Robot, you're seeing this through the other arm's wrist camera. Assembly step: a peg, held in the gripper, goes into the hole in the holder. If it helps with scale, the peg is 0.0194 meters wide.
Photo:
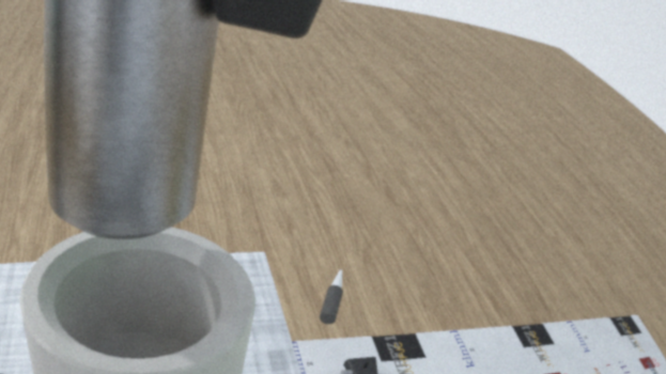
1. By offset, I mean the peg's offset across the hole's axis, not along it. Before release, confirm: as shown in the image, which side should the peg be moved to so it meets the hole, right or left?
Right
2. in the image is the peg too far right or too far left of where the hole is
too far left
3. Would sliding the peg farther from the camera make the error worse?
Yes
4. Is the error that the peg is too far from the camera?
Yes
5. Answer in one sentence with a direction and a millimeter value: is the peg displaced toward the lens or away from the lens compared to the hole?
It is displaced 9 mm away from the lens.
